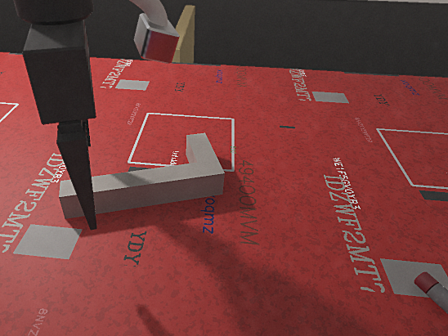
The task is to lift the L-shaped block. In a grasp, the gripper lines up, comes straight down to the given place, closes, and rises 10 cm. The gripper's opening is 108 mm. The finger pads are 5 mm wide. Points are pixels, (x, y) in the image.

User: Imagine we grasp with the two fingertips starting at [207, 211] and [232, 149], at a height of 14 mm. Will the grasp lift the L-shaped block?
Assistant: No
